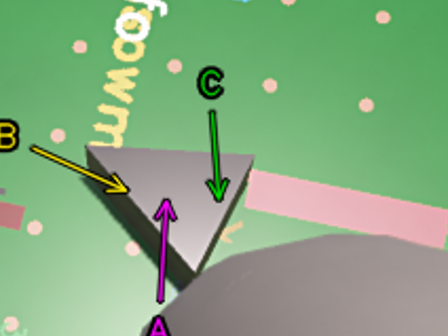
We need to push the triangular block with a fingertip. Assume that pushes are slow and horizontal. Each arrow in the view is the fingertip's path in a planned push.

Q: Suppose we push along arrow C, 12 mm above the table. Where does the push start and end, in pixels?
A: From (212, 112) to (218, 198)

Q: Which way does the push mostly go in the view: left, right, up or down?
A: down

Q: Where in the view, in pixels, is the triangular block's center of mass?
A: (176, 204)

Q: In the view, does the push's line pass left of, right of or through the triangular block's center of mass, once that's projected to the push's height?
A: Right of it

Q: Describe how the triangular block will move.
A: It slides, and turns clockwise by about 35° (seen from above).
